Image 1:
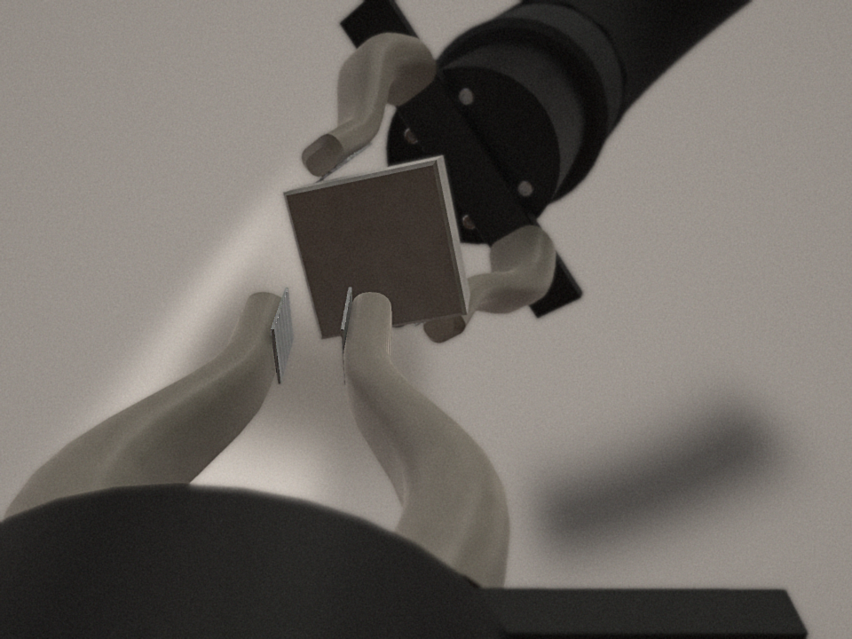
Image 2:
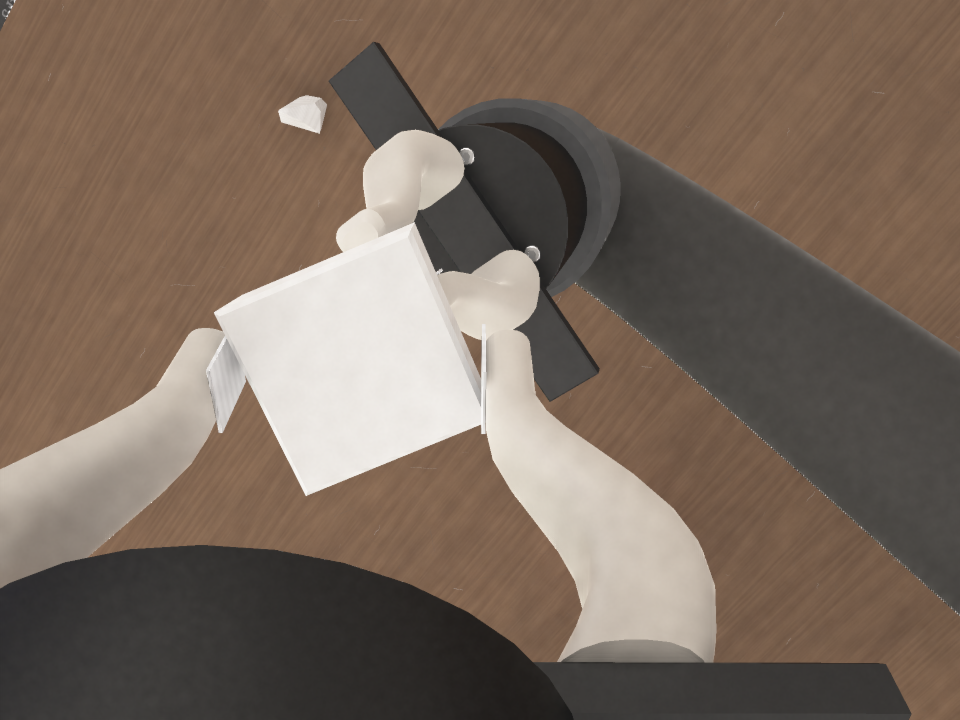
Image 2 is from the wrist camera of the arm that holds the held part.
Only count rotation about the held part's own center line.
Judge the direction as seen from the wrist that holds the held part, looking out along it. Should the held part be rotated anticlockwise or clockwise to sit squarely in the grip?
Clockwise
